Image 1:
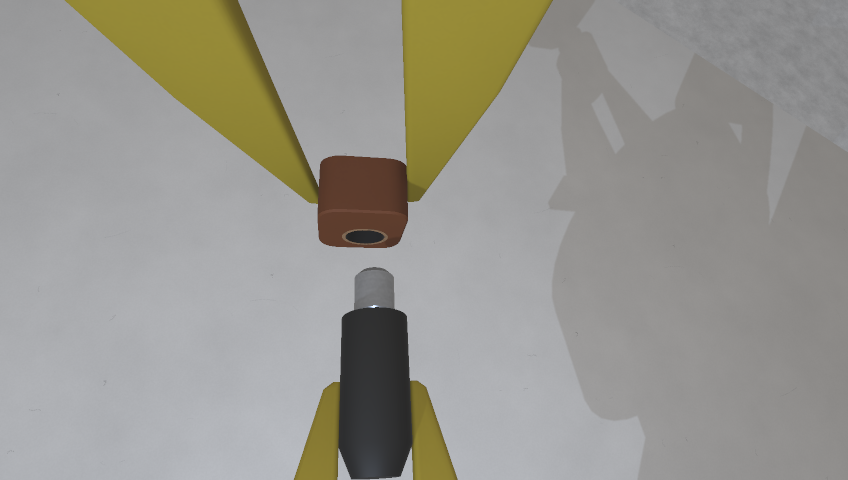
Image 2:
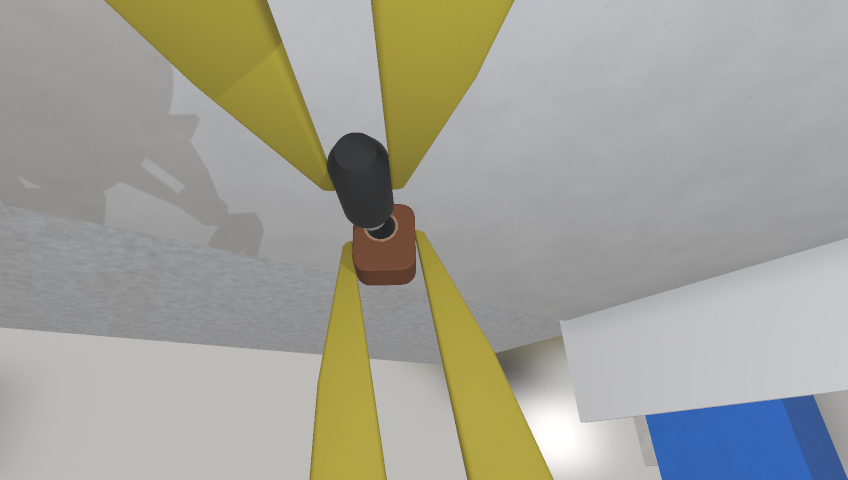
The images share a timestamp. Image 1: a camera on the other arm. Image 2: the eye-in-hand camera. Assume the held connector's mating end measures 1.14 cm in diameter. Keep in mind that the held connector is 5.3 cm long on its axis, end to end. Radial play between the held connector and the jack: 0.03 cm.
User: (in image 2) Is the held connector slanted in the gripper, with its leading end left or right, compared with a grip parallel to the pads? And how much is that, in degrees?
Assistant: 0.0°
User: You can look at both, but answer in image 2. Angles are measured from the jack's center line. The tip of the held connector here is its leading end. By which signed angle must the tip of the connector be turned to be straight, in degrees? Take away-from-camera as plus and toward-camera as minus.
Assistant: -8.8°
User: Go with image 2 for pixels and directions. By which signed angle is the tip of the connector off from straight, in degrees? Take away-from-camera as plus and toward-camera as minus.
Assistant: +8.8°
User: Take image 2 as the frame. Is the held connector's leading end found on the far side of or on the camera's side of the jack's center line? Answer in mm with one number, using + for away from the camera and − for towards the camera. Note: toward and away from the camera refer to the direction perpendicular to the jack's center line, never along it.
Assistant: -2.4
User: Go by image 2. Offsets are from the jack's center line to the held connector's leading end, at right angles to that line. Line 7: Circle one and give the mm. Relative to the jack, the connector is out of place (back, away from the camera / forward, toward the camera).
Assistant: Forward, toward the camera, 2.4 mm
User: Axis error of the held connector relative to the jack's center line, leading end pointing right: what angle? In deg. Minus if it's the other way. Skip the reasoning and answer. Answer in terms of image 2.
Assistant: 1.3
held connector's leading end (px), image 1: [374, 273]
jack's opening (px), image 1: [364, 237]
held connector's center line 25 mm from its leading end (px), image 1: [374, 358]
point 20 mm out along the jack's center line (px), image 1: [364, 301]
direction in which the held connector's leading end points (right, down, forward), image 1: [-0.06, -0.87, 0.49]
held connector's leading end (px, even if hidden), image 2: [371, 217]
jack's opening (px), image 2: [380, 226]
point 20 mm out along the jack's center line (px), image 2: [377, 200]
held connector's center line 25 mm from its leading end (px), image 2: [365, 192]
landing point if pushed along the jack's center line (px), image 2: [374, 232]
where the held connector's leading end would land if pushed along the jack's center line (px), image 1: [374, 234]
